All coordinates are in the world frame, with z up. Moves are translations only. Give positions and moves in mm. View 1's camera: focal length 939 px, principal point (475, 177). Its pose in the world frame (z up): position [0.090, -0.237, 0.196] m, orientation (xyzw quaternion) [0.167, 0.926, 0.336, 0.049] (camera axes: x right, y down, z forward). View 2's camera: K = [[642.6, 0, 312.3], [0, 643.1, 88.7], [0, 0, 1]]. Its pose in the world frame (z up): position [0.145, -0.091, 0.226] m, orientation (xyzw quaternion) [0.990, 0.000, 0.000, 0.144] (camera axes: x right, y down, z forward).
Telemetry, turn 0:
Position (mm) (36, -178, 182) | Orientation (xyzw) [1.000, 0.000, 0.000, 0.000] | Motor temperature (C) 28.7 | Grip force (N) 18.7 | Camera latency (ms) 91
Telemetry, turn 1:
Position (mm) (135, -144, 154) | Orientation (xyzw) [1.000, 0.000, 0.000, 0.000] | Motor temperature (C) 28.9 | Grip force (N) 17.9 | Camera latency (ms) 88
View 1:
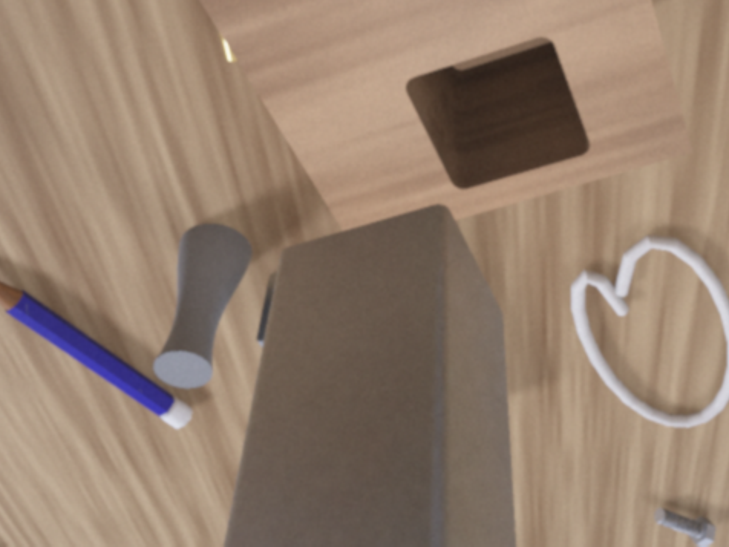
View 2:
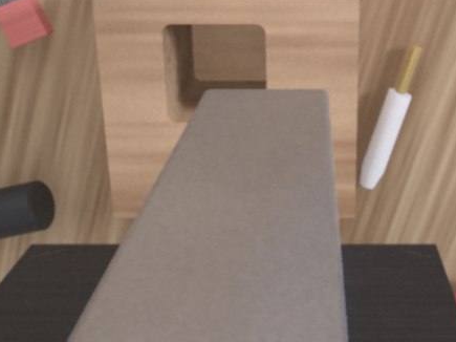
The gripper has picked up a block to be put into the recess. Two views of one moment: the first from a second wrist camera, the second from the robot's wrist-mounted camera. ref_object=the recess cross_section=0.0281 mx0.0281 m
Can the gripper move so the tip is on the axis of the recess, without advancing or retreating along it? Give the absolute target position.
(118, -139, 154)

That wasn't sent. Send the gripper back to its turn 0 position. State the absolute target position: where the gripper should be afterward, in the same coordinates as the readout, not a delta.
(36, -178, 182)
